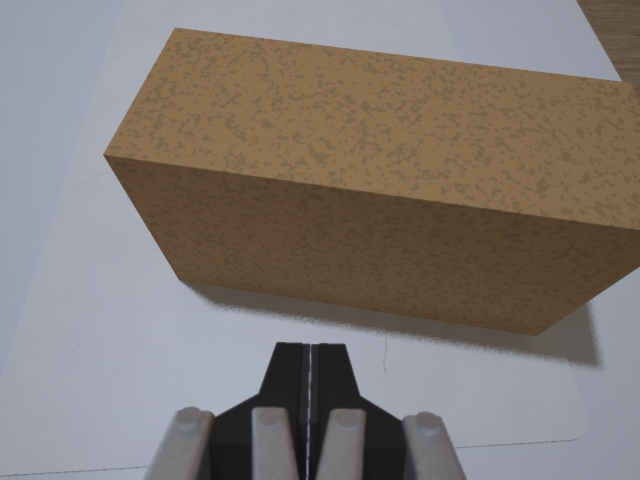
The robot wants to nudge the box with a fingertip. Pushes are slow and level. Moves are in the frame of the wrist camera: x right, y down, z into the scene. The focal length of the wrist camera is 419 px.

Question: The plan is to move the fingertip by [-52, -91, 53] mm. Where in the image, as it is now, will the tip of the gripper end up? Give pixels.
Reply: [178, 95]

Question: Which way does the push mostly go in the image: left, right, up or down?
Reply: up

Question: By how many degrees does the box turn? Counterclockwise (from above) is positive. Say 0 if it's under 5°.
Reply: -23

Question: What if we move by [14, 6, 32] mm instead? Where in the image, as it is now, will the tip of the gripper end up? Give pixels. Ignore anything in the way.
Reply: [352, 361]

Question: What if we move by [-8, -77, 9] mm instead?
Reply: [284, 89]

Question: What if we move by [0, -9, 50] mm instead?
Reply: [313, 306]

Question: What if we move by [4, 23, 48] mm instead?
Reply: [324, 393]

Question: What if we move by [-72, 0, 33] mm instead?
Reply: [101, 341]

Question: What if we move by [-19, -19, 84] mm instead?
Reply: [272, 273]

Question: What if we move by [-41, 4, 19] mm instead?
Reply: [177, 364]

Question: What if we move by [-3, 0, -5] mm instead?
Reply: [296, 378]
